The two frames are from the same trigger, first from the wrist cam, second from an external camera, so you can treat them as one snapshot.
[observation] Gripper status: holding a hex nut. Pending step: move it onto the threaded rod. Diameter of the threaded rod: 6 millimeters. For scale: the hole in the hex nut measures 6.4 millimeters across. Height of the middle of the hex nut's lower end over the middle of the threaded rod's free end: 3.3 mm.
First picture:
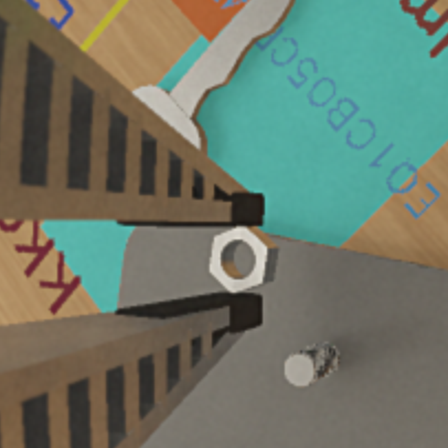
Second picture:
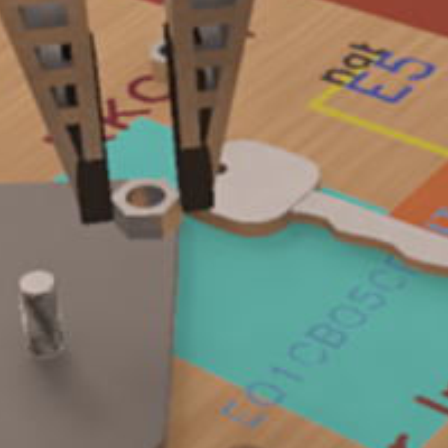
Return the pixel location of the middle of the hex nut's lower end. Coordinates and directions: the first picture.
(251, 258)
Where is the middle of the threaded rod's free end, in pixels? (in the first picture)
(299, 370)
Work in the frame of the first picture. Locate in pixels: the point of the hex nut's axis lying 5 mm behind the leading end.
(238, 259)
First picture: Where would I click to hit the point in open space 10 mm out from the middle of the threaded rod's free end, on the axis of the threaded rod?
(276, 381)
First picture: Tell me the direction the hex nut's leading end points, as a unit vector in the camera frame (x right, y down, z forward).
[0.23, 0.01, 0.97]
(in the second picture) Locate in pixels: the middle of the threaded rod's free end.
(36, 282)
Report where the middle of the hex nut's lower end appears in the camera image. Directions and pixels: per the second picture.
(147, 222)
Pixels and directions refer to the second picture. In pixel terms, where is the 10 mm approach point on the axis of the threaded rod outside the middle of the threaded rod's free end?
(29, 230)
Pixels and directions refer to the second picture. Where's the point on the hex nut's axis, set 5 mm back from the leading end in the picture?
(145, 197)
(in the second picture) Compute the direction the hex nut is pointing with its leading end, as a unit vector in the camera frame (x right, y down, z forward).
[0.11, 0.85, 0.51]
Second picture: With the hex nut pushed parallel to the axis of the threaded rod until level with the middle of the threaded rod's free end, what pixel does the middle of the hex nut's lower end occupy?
(149, 239)
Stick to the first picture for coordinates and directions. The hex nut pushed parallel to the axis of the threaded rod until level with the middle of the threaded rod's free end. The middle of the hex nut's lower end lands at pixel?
(259, 257)
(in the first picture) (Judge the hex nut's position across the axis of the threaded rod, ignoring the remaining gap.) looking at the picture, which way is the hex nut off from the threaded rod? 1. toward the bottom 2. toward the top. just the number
2
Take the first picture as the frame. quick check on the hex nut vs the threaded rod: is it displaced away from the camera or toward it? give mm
away from the camera, 1.6 mm
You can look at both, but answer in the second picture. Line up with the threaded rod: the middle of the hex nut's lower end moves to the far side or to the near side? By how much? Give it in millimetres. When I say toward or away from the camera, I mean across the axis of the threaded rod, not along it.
7.7 mm to the near side
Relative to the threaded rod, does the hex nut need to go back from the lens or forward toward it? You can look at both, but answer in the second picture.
Forward toward the lens, 7.7 mm.
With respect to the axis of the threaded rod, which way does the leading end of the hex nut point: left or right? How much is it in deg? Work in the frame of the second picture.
0°
